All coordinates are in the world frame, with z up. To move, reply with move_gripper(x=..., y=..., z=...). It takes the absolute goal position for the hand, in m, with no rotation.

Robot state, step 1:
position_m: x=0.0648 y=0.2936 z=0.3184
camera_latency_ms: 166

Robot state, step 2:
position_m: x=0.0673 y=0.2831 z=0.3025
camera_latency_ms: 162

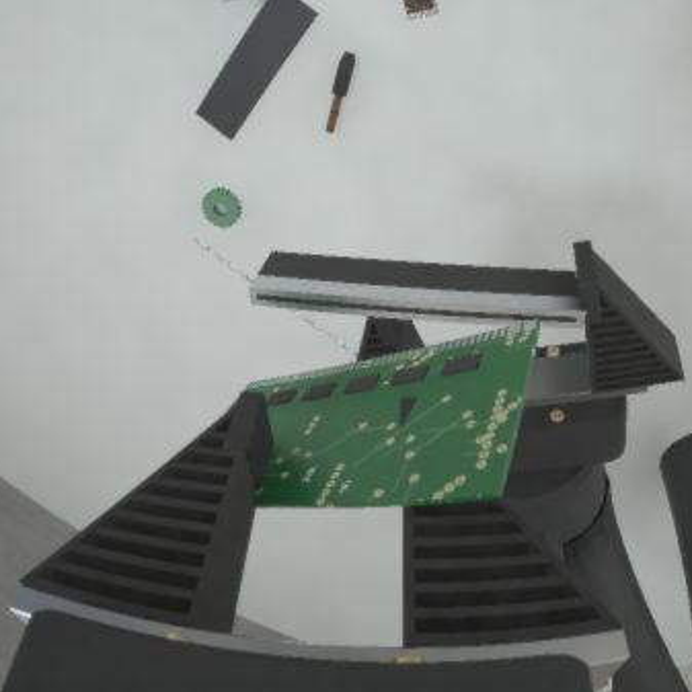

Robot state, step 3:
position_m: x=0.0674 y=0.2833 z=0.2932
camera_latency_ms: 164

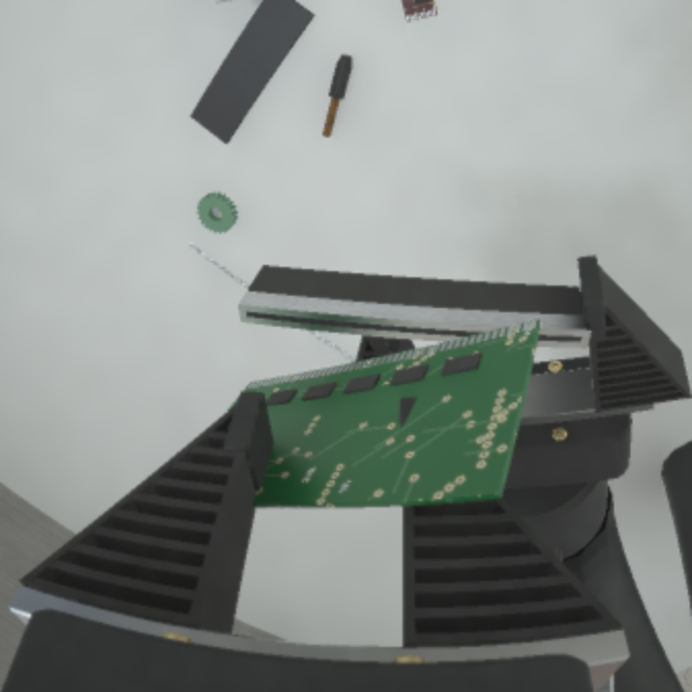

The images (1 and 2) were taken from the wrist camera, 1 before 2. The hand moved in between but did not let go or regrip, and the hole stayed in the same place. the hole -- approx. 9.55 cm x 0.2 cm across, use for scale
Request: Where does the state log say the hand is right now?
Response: x=0.0674 y=0.2833 z=0.2932

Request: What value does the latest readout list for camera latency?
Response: 164 ms

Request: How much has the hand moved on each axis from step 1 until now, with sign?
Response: x=0.0026 y=-0.0103 z=-0.0252
